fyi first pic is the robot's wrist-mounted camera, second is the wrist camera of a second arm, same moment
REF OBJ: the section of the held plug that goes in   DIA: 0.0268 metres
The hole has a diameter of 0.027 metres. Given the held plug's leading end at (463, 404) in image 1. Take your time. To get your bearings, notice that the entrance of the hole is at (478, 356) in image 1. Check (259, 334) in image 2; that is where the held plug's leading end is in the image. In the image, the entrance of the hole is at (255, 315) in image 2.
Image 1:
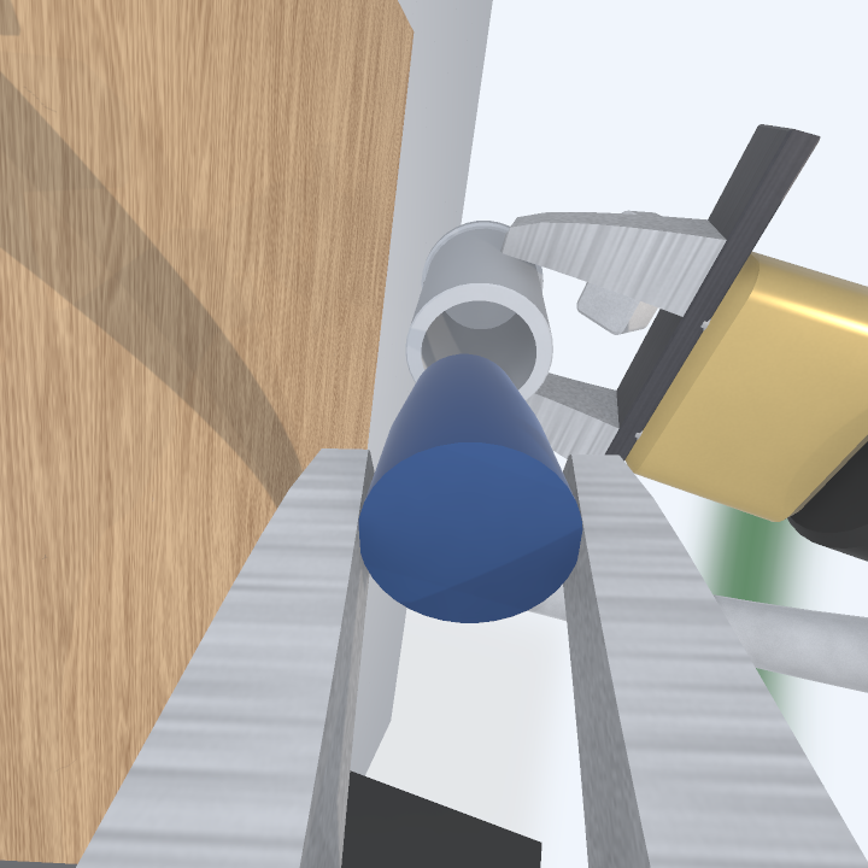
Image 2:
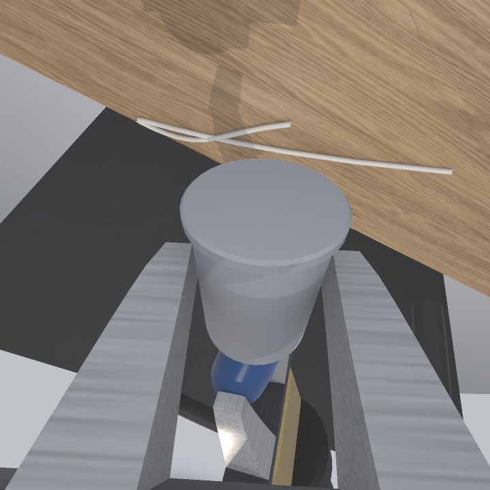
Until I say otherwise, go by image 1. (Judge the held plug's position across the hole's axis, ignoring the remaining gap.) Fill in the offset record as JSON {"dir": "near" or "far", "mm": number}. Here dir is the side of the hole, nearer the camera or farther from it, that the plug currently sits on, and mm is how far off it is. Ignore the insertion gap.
{"dir": "far", "mm": 2}
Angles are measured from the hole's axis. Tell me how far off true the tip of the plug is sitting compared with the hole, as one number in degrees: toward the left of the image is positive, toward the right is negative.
3°
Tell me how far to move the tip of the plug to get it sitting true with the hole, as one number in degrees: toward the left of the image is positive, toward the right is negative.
-3°
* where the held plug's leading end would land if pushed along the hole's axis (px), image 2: (262, 310)
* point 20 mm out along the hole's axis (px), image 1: (475, 401)
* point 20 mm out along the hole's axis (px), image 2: (253, 341)
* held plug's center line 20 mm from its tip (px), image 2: (248, 355)
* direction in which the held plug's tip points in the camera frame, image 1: [0.04, -0.44, 0.90]
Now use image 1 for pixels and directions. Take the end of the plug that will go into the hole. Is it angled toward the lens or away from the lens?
Away from the lens
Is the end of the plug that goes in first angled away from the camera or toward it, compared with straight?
away
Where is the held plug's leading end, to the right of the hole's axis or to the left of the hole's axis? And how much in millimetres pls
2 mm left
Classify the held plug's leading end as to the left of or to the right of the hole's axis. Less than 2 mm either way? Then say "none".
left
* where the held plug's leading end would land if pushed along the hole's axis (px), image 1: (467, 362)
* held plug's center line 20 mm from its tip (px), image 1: (465, 449)
